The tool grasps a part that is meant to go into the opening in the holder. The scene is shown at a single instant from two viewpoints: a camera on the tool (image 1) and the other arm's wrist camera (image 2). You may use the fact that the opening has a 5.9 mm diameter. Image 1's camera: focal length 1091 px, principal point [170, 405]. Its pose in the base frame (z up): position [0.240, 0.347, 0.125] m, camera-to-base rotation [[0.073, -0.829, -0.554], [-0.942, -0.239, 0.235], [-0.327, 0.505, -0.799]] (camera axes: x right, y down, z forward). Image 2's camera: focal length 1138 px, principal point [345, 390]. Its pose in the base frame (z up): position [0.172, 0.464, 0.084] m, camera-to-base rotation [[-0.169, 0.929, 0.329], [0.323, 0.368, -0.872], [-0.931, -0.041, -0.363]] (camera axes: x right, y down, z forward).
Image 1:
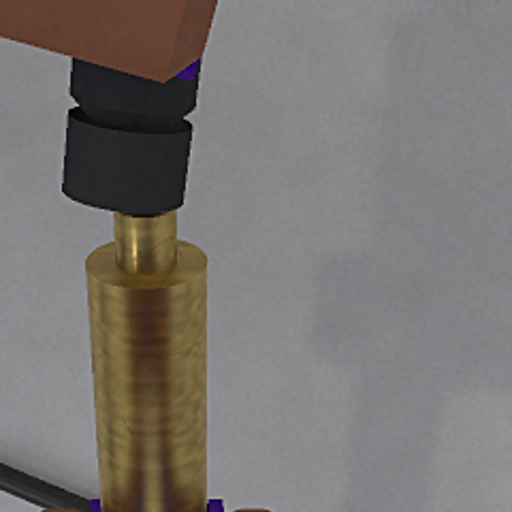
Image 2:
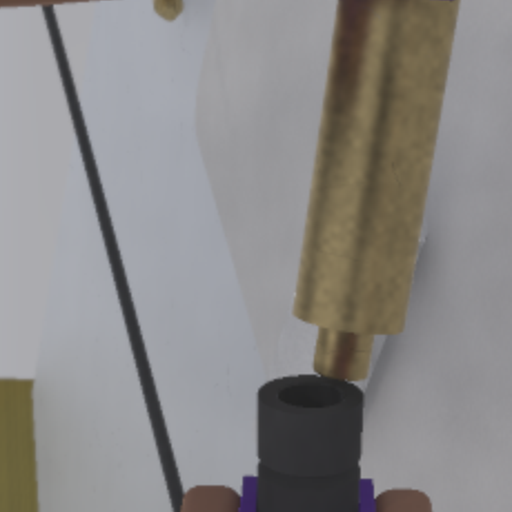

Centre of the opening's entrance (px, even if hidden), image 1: [122, 195]
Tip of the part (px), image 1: [144, 205]
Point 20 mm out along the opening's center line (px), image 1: [99, 421]
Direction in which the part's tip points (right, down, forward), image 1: [-0.02, -0.84, -0.54]
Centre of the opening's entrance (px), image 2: [310, 394]
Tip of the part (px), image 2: [340, 373]
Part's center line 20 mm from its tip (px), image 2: [374, 151]
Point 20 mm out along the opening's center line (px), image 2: [316, 172]
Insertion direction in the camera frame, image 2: [-0.04, 0.93, 0.38]
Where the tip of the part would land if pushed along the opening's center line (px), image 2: [339, 387]
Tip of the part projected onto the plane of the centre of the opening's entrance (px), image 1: [146, 189]
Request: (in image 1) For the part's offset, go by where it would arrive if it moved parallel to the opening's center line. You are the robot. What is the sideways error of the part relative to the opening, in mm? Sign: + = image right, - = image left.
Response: +1.8 mm
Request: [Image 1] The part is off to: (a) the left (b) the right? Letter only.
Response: b
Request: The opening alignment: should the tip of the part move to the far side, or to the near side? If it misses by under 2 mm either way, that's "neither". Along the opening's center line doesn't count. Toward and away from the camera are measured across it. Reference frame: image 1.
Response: Near side
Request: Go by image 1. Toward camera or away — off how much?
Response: 2.6 mm away from the camera.
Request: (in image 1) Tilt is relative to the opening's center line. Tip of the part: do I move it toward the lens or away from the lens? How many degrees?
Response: Away from the lens, 7°
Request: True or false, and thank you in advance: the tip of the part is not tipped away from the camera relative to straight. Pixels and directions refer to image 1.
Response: True
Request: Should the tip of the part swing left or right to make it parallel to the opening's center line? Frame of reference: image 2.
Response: Right
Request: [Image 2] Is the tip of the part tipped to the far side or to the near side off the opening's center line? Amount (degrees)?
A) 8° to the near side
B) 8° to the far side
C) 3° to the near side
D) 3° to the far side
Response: A
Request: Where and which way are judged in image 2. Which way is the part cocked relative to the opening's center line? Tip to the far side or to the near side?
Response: Near side
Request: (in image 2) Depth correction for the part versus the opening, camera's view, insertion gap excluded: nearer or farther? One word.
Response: nearer
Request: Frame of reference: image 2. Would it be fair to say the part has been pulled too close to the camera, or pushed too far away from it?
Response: pushed
